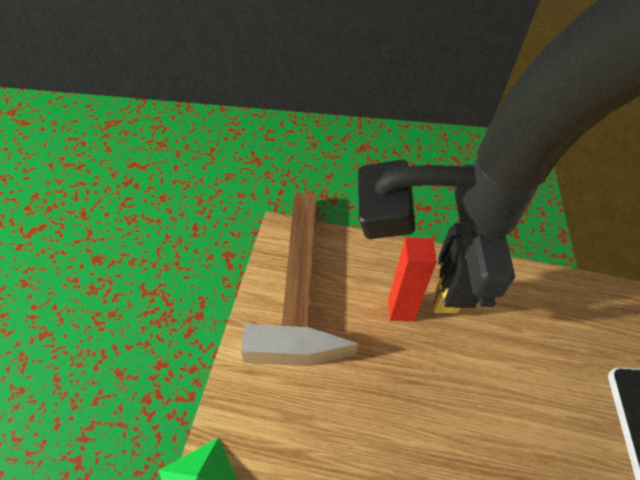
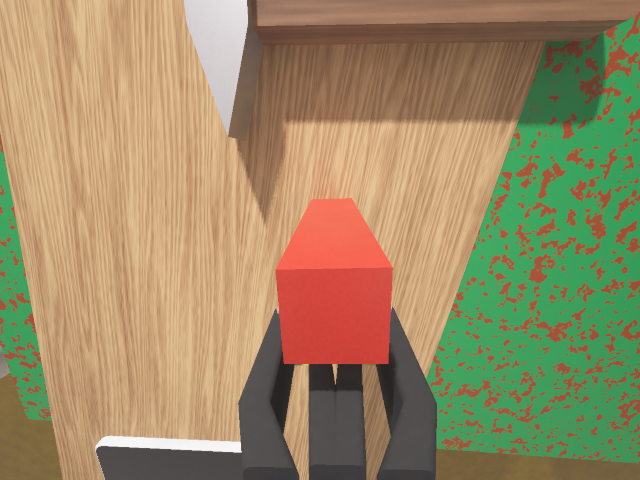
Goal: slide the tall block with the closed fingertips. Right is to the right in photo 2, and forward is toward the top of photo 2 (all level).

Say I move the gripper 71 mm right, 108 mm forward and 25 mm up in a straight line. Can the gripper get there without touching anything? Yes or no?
No
